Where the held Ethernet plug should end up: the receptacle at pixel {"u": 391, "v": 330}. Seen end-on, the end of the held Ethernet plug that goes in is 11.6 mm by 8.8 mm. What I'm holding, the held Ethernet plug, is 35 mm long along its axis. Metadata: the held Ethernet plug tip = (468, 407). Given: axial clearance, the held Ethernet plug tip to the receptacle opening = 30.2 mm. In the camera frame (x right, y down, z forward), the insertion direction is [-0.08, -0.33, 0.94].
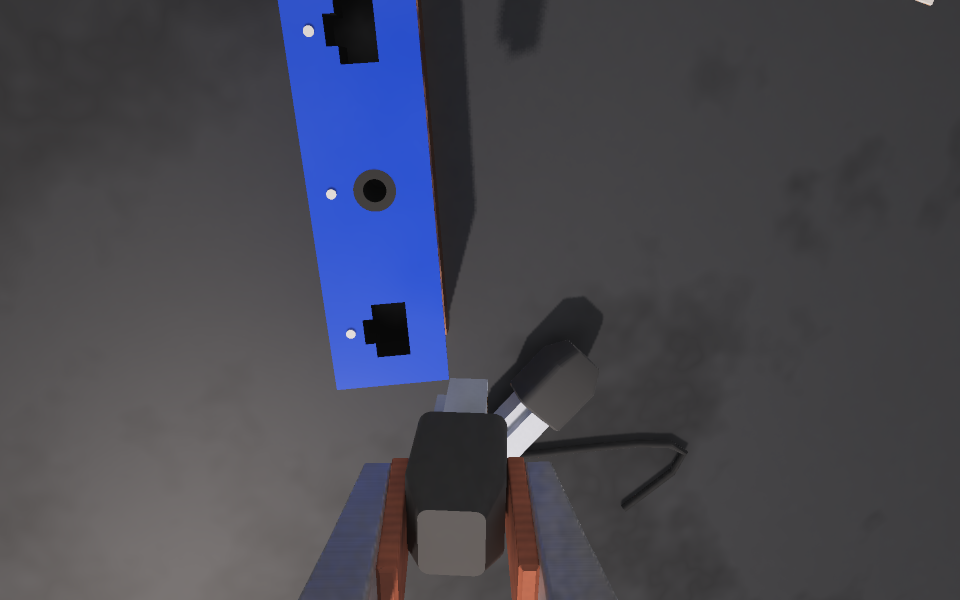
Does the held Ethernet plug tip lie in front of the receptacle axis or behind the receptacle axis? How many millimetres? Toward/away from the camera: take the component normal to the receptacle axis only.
behind, 2.8 mm
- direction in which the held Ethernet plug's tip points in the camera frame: [0.05, -0.34, 0.94]

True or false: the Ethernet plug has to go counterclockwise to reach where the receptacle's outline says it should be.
True.

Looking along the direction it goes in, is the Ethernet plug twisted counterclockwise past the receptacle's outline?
No.

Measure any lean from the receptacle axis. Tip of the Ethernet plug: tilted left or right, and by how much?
Right by 7°

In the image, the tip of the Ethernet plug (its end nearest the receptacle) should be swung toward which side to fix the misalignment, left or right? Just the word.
left
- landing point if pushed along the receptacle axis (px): (459, 340)
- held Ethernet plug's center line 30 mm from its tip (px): (454, 517)
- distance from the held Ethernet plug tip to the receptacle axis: 15.2 mm
